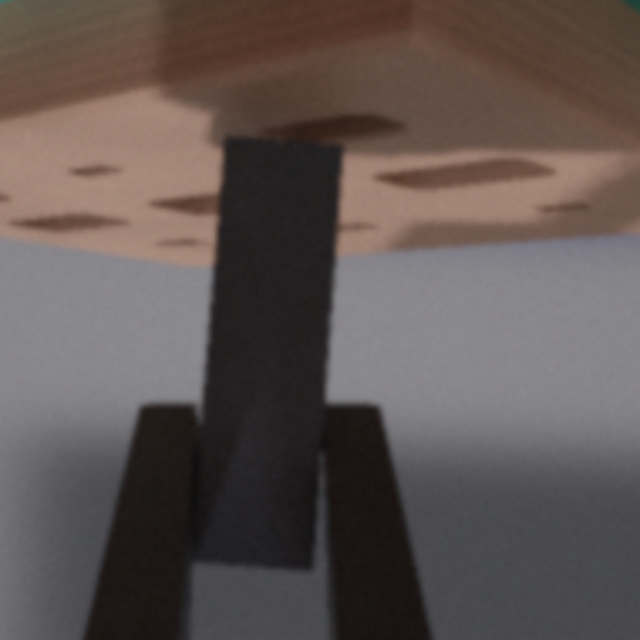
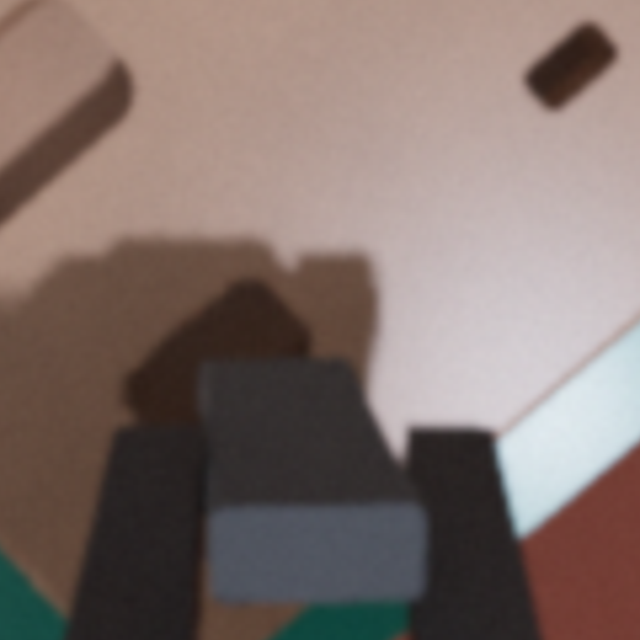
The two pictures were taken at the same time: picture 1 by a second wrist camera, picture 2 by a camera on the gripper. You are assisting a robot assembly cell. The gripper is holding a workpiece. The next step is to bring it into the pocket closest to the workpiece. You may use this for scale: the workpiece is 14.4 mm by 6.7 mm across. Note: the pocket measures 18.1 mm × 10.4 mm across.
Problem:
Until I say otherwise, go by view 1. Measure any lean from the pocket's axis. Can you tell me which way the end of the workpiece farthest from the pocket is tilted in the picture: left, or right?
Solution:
Left

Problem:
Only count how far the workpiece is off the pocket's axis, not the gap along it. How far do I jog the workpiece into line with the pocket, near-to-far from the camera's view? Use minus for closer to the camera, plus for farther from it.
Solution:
+1.9 mm

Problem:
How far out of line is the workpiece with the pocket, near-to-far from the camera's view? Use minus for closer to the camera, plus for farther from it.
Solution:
-1.9 mm

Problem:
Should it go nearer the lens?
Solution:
No

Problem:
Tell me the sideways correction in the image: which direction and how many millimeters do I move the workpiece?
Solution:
Right, 5.6 mm

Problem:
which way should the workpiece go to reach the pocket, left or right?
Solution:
right
